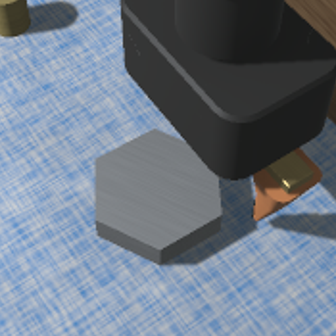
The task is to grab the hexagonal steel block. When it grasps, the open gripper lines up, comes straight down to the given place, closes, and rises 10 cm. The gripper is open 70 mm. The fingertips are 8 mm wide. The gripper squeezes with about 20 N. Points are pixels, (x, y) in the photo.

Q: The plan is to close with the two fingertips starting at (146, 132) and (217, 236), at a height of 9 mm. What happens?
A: It's held firmly, and lifts cleanly.
